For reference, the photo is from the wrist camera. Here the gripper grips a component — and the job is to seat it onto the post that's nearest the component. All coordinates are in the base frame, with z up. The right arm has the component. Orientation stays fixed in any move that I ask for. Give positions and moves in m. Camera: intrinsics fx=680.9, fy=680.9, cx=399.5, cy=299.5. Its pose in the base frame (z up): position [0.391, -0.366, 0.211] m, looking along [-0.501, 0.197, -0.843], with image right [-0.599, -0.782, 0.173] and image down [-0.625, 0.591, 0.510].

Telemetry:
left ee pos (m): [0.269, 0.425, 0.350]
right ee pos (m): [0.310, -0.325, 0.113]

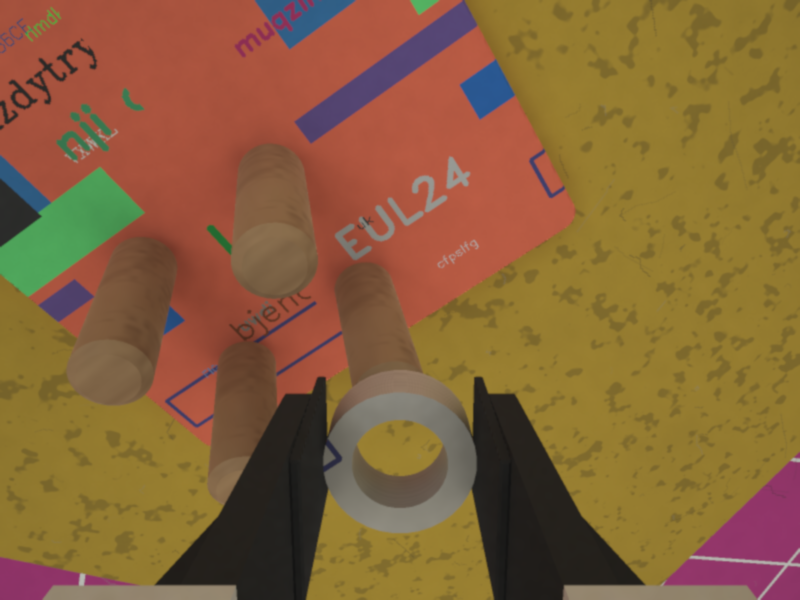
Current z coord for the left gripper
0.350
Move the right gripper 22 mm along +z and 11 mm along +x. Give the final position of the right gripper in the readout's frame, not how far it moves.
[0.321, -0.325, 0.135]
